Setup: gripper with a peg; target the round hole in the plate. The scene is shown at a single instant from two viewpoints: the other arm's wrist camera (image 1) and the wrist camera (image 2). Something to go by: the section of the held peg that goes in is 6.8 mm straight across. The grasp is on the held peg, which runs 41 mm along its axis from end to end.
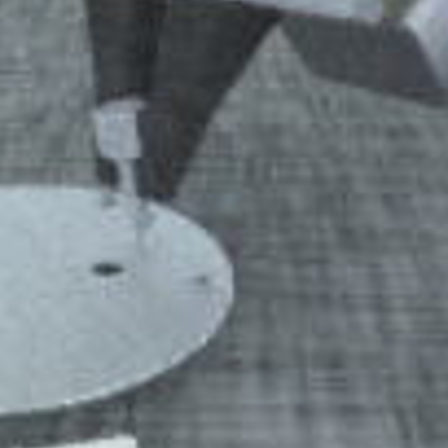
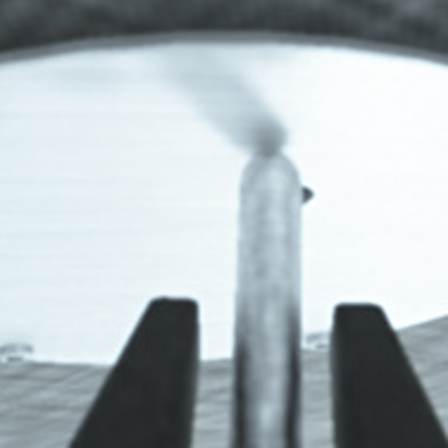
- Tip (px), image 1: [145, 250]
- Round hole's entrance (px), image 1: [108, 267]
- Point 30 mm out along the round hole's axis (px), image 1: [104, 162]
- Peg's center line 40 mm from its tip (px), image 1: [121, 111]
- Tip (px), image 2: [271, 153]
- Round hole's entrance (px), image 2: [281, 197]
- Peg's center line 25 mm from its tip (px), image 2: [265, 411]
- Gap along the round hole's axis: 0.0002 m
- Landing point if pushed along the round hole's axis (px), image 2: [271, 150]
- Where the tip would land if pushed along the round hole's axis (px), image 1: [145, 251]
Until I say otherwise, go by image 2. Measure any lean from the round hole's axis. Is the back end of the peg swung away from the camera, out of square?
Yes
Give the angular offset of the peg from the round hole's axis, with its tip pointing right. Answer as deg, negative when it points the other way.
6
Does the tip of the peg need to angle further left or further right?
Further left
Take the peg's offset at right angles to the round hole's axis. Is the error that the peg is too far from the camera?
No
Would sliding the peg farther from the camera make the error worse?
No
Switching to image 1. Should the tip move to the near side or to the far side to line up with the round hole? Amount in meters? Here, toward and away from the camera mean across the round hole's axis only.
Near side, 0.0087 m
